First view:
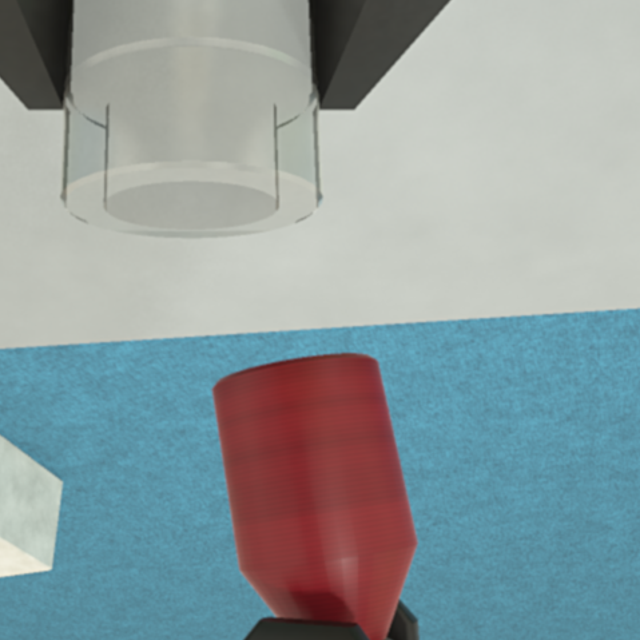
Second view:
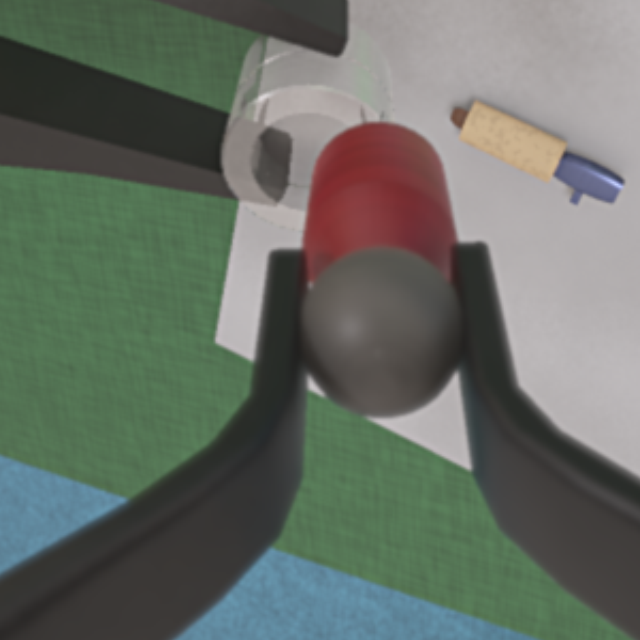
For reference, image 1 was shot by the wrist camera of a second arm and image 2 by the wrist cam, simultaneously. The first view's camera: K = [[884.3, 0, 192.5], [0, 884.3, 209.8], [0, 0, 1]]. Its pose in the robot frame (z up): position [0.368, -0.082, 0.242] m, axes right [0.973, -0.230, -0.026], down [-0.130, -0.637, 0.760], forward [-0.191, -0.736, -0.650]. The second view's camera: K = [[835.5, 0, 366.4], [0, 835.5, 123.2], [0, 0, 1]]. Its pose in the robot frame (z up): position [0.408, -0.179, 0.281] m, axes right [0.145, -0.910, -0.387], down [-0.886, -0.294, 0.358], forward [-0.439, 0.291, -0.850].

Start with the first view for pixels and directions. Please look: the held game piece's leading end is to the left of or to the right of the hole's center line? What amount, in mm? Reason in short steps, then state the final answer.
Leading end at (293, 371), hole at (191, 207)
Gap along the axis ≈ 14.2 mm
Pushed straight in, it lands at (289, 224)
Its miss has a component of 97.2 px right
Scale that way ≈ 10.64 px/mm
Offset = 97.2 / 10.64 = 9.1 mm
Final answer: right, 9.1 mm
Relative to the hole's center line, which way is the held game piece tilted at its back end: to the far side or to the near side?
near side
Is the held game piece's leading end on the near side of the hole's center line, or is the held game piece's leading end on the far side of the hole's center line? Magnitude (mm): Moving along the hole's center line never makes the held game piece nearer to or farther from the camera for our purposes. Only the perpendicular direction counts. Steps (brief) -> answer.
The first view: leading end at (293, 371), hole at (191, 207)
The second view: leading end at (378, 182), hole at (309, 163)
Let g be the gap along the axis, d the offset away from the first view's camera, and s the offset to the right in the first view
s ≈ 9.1 mm
In the first view it looks 15.2 mm out along the axis: 0.96 g + 0.27 d - 0.02 s = 15.2
In the second view it looks 8.2 mm across the axis (right is positive): 0.98 d + 0.21 s = 8.2
Solving: g = 14.2 mm, d = 6.4 mm
Final answer: far side, 6.4 mm
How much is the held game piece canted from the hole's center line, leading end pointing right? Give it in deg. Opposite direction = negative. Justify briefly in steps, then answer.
Leading end at (293, 371)
20 mm back along its center line: (336, 604)
If it were straight, that would be at (301, 604)
The difference has a component of 34.4 px right
At about 11.7 px/mm, that's 34.4 / 11.7 = 2.9 mm
Its back end leans asin(2.9 / 20) = 8° that way, so its leading end points left
Final answer: -8
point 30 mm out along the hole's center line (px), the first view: (191, 561)
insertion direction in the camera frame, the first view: [0.00, -0.96, 0.27]
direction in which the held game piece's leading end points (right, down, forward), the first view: [-0.14, -0.93, 0.34]
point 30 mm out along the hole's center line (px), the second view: (296, 322)
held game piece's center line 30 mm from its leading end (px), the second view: (381, 337)
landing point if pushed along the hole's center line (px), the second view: (376, 120)
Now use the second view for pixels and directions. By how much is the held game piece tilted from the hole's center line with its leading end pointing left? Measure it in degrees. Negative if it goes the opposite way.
-1
